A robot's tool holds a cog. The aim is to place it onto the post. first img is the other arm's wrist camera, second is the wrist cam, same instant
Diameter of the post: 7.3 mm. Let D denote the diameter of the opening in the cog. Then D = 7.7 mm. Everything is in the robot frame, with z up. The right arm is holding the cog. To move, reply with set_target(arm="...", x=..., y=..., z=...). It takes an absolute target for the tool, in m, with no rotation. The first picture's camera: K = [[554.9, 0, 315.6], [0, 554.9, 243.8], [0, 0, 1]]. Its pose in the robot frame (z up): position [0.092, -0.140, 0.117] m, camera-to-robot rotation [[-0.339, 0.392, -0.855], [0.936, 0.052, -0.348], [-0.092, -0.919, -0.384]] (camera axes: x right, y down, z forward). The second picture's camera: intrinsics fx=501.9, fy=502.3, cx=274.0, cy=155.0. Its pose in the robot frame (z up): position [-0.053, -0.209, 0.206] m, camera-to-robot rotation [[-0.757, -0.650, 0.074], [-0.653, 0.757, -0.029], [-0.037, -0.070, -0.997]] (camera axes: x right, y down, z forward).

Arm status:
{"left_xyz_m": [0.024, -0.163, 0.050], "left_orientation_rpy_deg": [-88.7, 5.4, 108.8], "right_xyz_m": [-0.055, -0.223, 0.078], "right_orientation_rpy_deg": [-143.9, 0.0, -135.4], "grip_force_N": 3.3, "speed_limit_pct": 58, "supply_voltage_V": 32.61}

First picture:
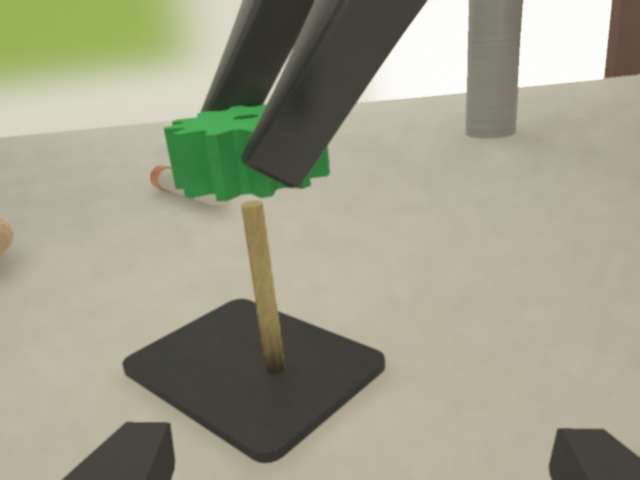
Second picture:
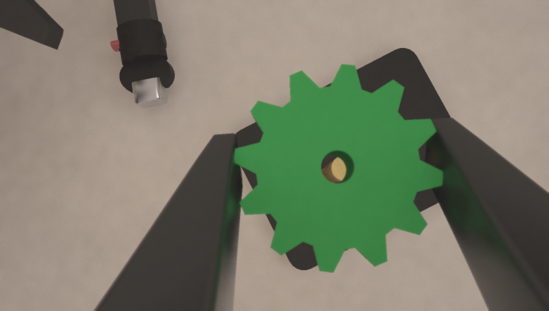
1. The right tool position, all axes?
[-0.055, -0.223, 0.078]
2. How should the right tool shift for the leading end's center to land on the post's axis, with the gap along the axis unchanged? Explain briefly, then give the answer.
Now at [-0.055, -0.223, 0.078]
Move by [-0.003, -0.004, 0.000]
x: -0.055 - 0.003 = -0.058
y: -0.223 - 0.004 = -0.227
z: 0.078 + 0.000 = 0.078
Final answer: set_target(arm="right", x=-0.058, y=-0.227, z=0.078)
